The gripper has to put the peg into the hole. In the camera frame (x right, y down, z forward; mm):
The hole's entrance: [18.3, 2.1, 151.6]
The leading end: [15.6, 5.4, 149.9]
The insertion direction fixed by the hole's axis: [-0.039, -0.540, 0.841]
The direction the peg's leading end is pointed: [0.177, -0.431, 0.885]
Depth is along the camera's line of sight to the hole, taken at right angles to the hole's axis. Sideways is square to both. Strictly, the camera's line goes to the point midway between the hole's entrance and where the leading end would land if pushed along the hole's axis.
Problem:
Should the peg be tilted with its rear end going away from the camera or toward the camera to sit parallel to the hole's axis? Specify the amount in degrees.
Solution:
away, 10°

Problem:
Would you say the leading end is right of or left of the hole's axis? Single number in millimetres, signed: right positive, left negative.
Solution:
-3.2

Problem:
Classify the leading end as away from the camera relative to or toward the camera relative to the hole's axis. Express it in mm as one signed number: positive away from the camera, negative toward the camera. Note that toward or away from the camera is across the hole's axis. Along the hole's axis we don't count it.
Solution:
1.0

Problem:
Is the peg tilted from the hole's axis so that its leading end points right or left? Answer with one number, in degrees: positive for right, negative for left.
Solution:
10
